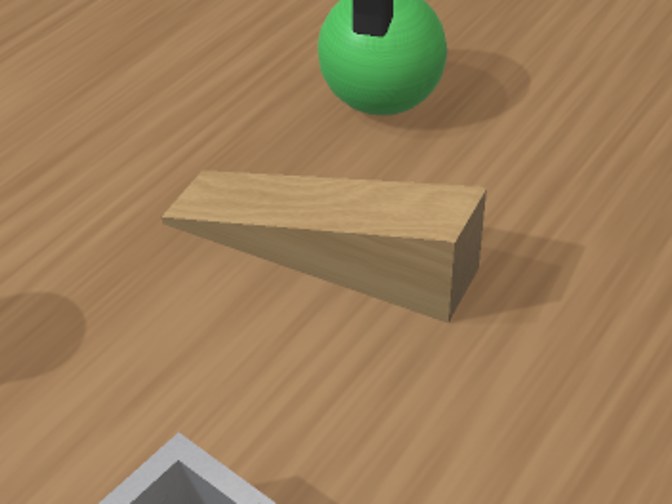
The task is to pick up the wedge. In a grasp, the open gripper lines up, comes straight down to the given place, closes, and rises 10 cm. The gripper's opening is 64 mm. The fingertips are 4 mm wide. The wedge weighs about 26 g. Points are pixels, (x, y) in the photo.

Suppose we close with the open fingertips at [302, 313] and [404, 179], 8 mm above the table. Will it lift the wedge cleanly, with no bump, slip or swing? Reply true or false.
true
